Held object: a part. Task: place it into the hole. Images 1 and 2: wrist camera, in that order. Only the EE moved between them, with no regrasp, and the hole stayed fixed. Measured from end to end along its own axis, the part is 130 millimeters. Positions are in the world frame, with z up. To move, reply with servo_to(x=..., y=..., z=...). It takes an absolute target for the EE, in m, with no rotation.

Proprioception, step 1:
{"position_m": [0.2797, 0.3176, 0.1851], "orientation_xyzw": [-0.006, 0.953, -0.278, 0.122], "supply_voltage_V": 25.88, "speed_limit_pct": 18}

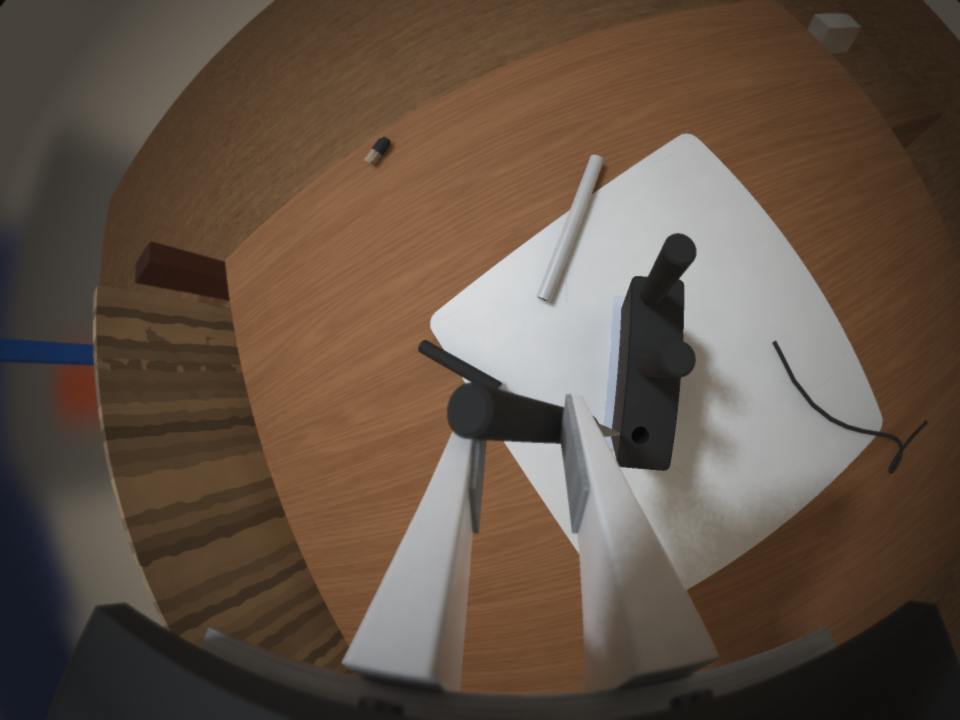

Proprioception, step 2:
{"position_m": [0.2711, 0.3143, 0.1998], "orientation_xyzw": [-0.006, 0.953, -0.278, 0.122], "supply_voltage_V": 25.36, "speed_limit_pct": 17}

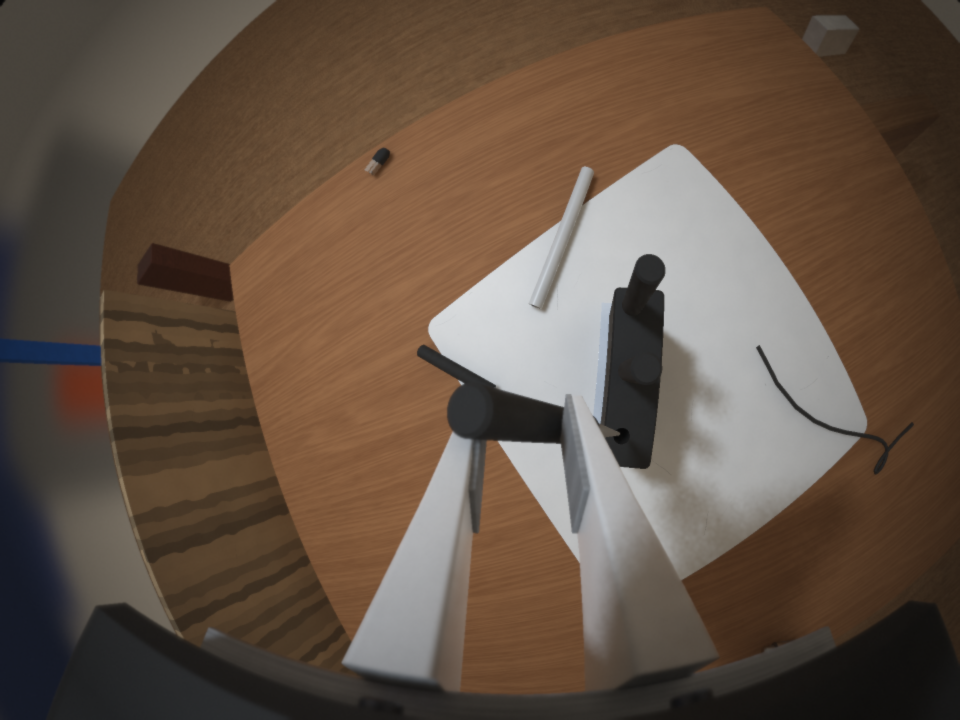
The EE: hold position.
servo_to(x=0.2711, y=0.3143, z=0.1998)
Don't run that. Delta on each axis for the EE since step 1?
[-0.0086, -0.0033, 0.0147]
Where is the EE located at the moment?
[0.2711, 0.3143, 0.1998]
